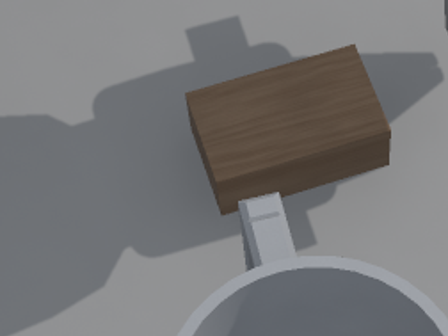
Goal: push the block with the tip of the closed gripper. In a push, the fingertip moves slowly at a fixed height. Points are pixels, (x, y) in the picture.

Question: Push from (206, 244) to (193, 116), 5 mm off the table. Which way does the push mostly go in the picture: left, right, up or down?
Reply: up

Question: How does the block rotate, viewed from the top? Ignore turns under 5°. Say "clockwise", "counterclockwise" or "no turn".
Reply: clockwise
